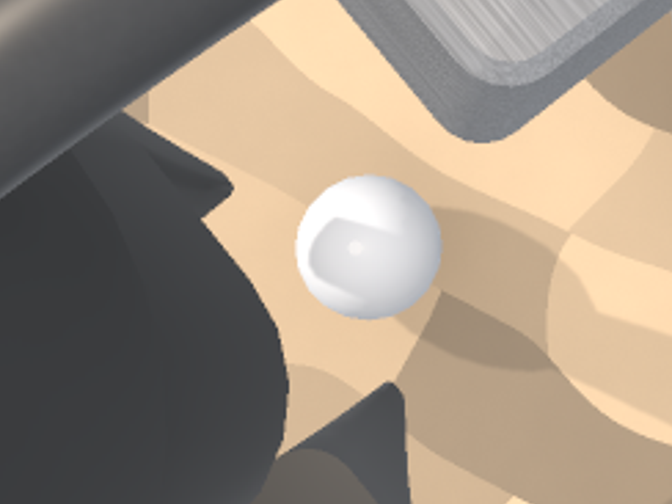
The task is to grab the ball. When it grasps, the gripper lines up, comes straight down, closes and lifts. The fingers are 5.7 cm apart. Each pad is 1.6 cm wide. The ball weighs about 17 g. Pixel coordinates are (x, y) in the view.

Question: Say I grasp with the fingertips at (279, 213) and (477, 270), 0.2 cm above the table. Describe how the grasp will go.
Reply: It's held firmly, and lifts cleanly.
